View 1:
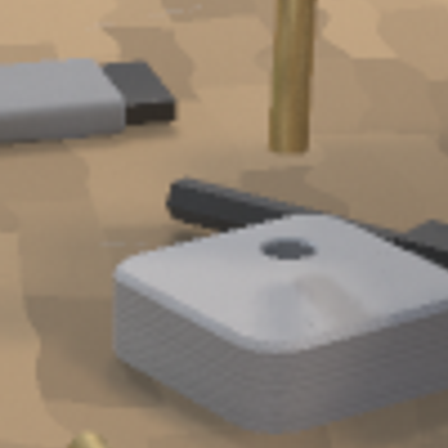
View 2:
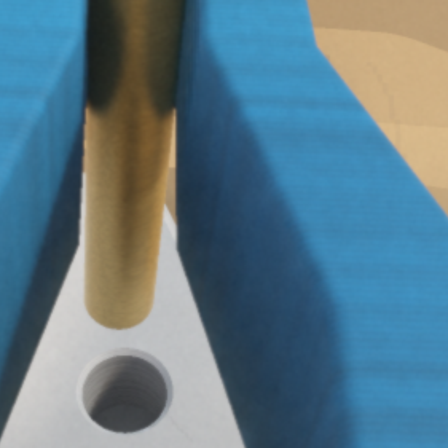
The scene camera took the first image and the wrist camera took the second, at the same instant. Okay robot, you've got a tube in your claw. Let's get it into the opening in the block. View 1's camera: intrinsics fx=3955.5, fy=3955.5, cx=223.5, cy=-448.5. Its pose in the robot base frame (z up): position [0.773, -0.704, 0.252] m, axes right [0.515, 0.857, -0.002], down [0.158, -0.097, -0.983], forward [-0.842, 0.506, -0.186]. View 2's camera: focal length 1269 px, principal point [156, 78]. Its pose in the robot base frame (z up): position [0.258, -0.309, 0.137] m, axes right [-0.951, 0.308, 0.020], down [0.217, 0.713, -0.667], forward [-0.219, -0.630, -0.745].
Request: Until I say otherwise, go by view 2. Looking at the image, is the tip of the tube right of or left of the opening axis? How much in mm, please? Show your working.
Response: Lower end at [118, 297], opening at [124, 390]
Gap along the axis ≈ 17.6 mm
Pushed straight in, it lands at [119, 386]
Its miss has a component of 5.4 px left
Scale that way ≈ 9.46 px/mm
Offset = 5.4 / 9.46 = 0.6 mm
Final answer: 0.6 mm left
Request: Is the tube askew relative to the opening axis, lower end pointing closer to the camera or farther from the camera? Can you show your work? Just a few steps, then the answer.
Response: Lower end at [118, 297]
30 mm back along its center line: [130, 111]
If it were straight, that would be at [118, 90]
The difference has a component of 20.0 px closer to the camera
At about 9.78 px/mm, that's 20.0 / 9.78 = 2.0 mm
Its top leans asin(2.0 / 30) = 4° that way, so its lower end points farther from the camera
Final answer: farther
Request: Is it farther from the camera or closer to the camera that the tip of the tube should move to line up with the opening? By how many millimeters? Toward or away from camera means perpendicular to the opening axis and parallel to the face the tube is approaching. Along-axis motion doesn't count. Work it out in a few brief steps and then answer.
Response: View 2: lower end at [118, 297], opening at [124, 390]
View 1: lower end at [287, 149], opening at [289, 248]
Let g be the gap along the axis, d the offset away from view 2's camera, and s the offset to the right in view 2
s ≈ -0.6 mm
In view 2 it looks 8.6 mm out along the axis: 0.47 g + 0.88 d = 8.6
In view 1 it looks 16.2 mm out along the axis: 0.94 g - 0.09 d + 0.34 s = 16.2
Solving: g = 17.5 mm, d = 0.4 mm
Final answer: 0.4 mm closer
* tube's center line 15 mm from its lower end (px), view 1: [292, 61]
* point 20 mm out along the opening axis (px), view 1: [289, 134]
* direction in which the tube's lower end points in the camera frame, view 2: [-0.05, 0.61, 0.79]
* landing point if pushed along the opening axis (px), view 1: [287, 249]
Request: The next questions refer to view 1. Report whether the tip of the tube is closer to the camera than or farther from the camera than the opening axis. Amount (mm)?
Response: 0.7 mm closer
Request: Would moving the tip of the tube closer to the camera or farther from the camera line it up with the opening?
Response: farther
